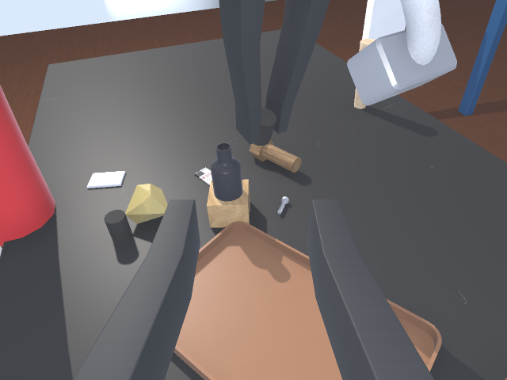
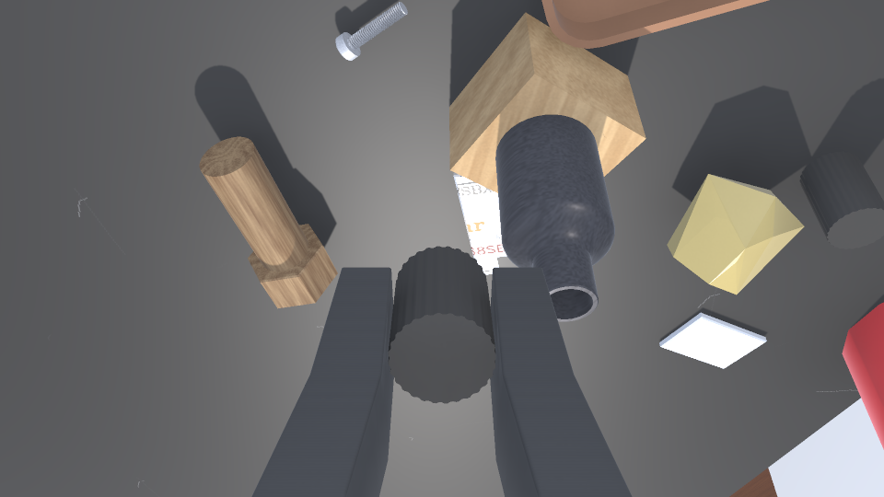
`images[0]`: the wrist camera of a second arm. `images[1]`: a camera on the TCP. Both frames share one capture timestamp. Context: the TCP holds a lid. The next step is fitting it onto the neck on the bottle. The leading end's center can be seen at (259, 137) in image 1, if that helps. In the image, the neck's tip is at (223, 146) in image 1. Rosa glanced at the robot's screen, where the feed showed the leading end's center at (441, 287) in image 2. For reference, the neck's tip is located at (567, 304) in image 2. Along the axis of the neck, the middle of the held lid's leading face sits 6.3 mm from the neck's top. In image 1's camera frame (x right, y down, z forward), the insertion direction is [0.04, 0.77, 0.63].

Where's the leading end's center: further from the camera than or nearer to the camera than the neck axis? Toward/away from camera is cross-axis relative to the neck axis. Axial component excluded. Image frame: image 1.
further
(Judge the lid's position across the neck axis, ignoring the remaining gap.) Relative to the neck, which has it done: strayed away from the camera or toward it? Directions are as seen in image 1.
away
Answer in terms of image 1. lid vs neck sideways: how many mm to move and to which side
33 mm, left
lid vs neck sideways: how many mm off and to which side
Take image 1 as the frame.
33 mm, right
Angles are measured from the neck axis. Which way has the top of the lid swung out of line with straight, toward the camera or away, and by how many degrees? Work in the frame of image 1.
Toward the camera, 20.2°
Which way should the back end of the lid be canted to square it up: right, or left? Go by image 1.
It should be canted left.
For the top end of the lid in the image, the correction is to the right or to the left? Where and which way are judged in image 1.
left
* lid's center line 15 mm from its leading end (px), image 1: (262, 126)
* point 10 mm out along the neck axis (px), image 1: (222, 137)
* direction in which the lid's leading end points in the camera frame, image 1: [-0.16, 0.51, 0.84]
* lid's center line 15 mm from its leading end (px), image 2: (441, 325)
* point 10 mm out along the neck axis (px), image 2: (573, 340)
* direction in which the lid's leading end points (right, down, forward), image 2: [-0.01, -0.44, 0.90]
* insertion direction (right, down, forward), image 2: [0.00, -0.75, 0.66]
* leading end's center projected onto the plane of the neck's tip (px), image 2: (441, 264)
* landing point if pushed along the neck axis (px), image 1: (259, 143)
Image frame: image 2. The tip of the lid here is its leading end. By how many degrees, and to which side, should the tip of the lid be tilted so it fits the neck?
2.8° to the right
